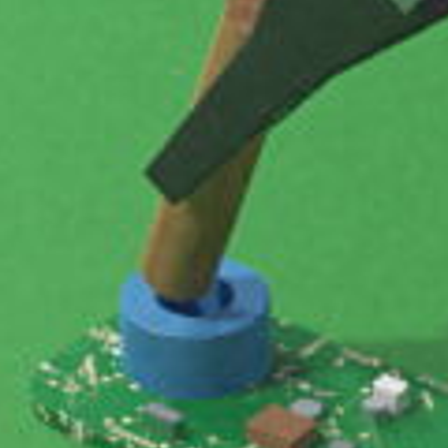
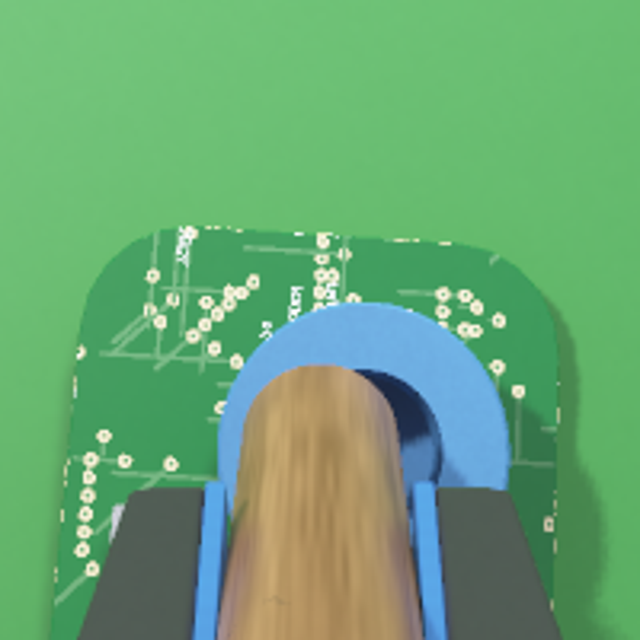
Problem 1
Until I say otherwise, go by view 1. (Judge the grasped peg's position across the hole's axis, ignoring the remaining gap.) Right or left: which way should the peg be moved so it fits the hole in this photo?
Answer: right

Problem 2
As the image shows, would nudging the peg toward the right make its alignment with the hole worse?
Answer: No

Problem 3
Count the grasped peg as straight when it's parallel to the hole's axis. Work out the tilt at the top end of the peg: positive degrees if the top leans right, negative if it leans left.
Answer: +14.9°

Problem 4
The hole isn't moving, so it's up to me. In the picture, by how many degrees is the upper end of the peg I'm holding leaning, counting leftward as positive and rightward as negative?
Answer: -14.9°

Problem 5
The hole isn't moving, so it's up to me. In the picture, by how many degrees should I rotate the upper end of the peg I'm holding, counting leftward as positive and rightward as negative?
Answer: 14.9°

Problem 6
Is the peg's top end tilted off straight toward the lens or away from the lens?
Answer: Toward the lens, 12.1 degrees.

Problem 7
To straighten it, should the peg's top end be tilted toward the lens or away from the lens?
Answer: Away from the lens, 12.1 degrees.

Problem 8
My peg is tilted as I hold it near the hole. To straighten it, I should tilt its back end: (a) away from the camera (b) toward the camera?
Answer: a

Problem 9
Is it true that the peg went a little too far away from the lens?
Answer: No

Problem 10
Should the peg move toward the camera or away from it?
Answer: away
